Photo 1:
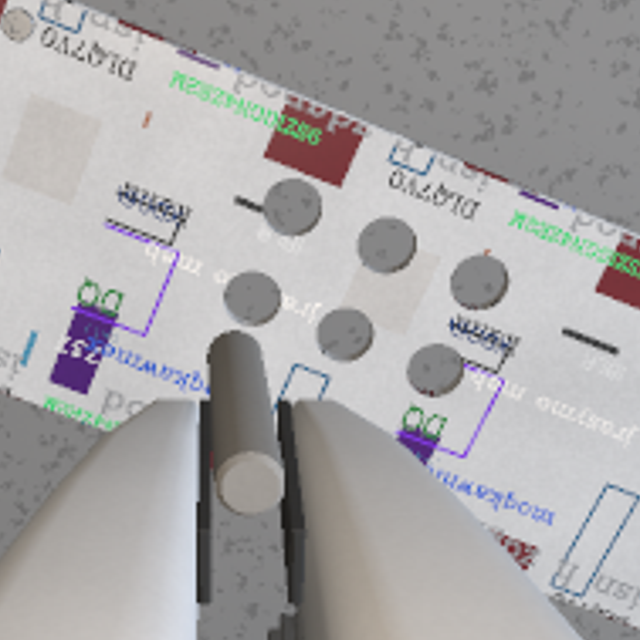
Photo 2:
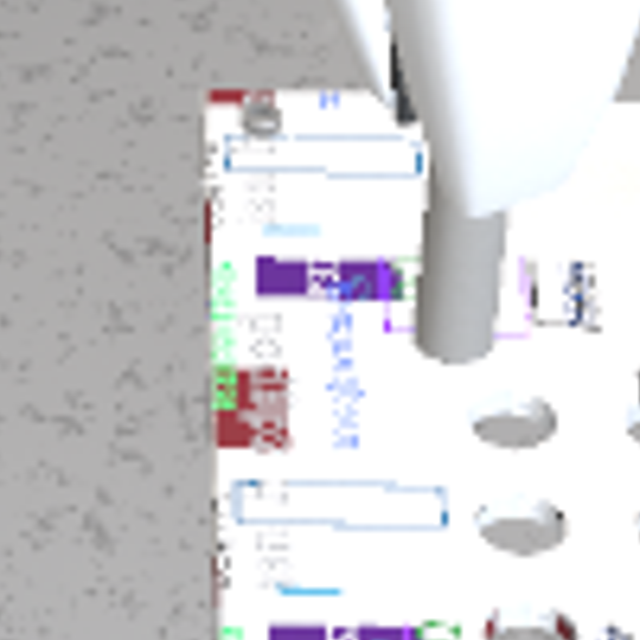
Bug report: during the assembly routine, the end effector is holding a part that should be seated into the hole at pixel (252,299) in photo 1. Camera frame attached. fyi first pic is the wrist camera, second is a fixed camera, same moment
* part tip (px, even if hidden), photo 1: [234, 354]
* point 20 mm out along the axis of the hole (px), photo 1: [256, 345]
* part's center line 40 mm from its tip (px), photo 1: [250, 483]
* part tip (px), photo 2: [452, 342]
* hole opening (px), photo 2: [512, 419]
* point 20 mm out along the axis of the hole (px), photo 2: [528, 247]
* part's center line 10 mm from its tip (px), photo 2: [461, 258]
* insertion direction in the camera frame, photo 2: [-0.05, 0.82, 0.57]
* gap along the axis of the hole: 0.85 cm
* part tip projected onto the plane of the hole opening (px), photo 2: [446, 415]
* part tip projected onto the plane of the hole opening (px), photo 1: [233, 334]

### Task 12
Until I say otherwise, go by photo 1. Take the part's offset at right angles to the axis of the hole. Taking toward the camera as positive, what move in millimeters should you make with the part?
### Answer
5.2 mm

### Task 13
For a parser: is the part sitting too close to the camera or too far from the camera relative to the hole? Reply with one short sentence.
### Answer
It is too far from the camera.

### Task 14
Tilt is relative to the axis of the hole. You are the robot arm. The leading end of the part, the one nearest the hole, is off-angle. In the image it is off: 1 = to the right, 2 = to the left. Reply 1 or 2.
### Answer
2

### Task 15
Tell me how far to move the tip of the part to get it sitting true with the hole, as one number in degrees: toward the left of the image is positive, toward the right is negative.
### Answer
-2°

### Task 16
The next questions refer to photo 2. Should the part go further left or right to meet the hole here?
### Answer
right

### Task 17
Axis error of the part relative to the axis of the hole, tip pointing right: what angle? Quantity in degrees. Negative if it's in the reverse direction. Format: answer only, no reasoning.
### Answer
-1
